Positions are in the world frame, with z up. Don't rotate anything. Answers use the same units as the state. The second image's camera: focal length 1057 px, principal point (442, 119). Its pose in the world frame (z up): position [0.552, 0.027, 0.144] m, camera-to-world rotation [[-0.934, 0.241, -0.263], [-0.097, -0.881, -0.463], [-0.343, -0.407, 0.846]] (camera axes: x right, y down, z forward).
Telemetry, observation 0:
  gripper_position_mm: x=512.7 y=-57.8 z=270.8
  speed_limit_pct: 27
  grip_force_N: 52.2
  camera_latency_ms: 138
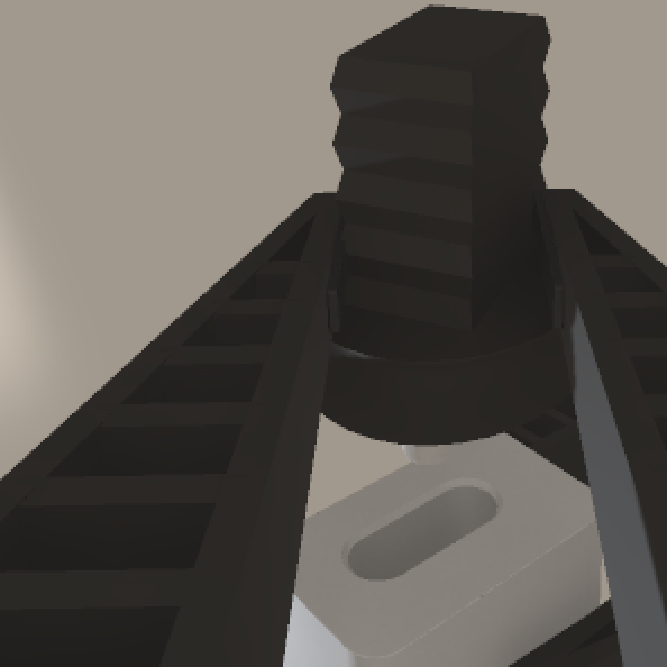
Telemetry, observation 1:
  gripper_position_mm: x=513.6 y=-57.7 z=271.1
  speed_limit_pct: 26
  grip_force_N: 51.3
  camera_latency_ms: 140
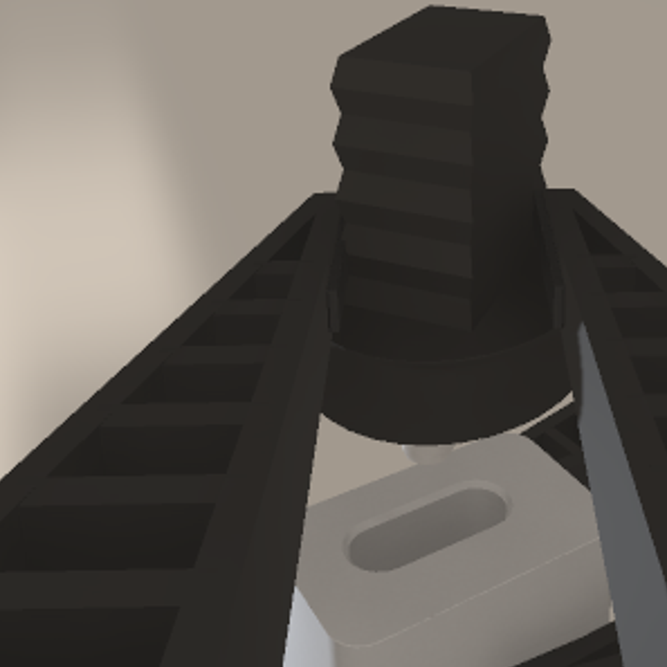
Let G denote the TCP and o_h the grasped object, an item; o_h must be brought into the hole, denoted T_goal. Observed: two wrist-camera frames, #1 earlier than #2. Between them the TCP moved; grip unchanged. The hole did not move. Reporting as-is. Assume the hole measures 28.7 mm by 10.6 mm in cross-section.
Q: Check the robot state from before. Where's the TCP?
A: x=513.6 y=-57.7 z=271.1

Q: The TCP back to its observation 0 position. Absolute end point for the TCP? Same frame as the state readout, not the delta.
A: x=512.7 y=-57.8 z=270.8

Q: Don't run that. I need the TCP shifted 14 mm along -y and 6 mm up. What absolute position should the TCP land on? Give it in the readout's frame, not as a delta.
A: x=513.6 y=-71.7 z=277.1
